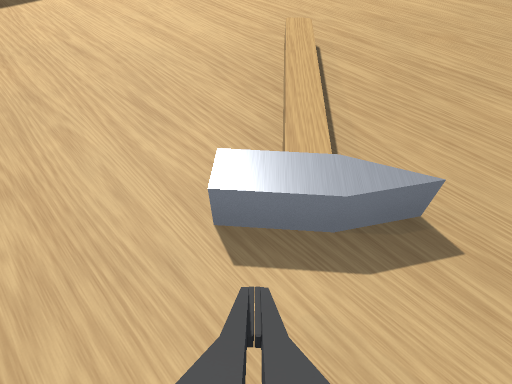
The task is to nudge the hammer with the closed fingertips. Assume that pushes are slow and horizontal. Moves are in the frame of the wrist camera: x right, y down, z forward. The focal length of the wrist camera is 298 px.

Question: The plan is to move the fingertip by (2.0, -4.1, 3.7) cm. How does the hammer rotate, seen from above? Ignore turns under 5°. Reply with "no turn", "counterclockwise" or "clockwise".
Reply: no turn

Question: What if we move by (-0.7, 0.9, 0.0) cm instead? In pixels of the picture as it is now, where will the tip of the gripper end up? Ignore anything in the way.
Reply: (236, 317)

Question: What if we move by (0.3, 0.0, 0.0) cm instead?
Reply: (264, 291)

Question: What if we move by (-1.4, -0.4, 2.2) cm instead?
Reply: (221, 266)

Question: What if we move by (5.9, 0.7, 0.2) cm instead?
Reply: (414, 309)
